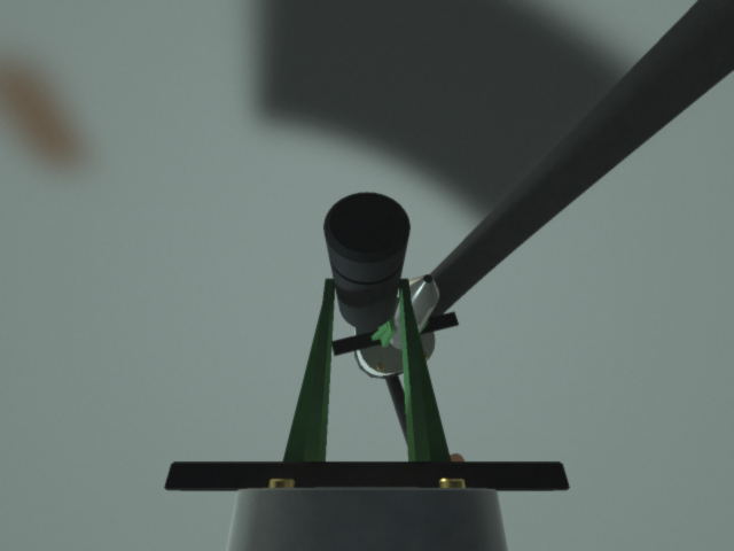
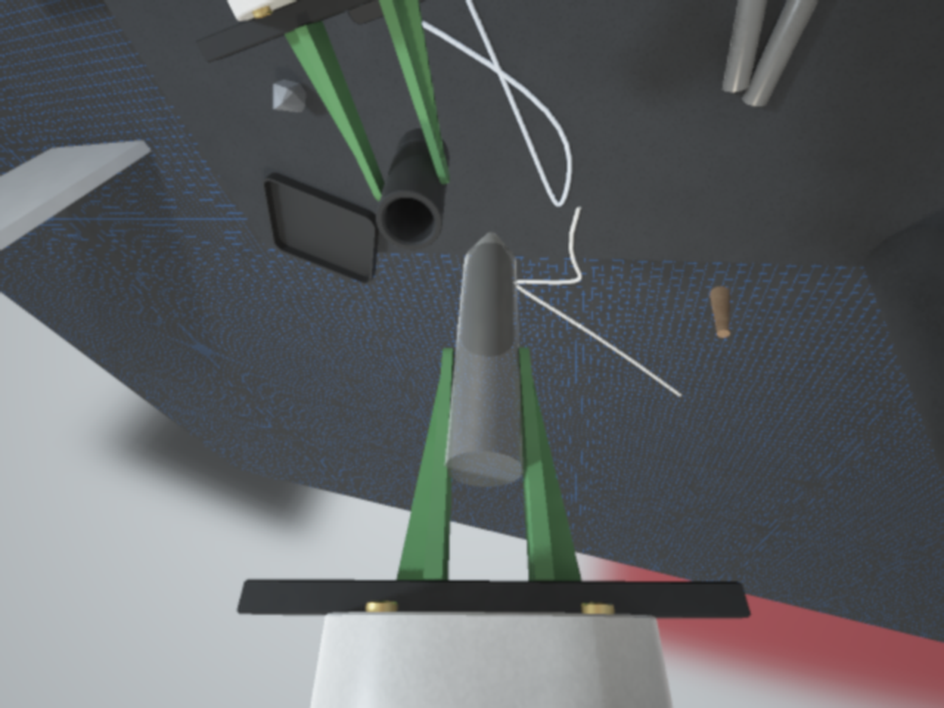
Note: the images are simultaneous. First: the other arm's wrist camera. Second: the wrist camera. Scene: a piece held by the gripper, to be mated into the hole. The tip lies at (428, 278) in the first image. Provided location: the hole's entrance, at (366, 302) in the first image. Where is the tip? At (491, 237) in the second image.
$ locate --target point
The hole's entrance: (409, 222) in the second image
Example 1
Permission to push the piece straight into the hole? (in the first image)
No. Swing the piece's back end 2 degrees to the right, pivoting on its tip. Move the piece 23.4 mm to the left and 17.9 mm nearer to the camera. Then slide it straight in.

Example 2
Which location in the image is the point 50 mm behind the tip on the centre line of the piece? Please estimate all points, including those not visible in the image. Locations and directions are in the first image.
(410, 317)

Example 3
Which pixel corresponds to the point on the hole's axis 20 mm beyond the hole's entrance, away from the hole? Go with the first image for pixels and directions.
(366, 319)

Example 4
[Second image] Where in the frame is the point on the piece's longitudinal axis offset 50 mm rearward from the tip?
(487, 340)

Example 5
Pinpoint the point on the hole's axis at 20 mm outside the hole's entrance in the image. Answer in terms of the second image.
(402, 255)

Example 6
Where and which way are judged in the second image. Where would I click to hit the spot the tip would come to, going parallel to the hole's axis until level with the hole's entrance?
(490, 234)

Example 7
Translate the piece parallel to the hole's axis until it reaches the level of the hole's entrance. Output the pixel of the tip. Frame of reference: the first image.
(428, 276)

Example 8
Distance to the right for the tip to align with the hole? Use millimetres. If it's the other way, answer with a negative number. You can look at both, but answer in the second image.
-29.4

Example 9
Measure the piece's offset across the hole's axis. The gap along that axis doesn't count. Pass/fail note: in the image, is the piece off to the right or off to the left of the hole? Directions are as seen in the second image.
Off to the right

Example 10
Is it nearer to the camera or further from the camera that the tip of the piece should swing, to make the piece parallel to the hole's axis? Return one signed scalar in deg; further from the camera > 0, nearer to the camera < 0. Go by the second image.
+1
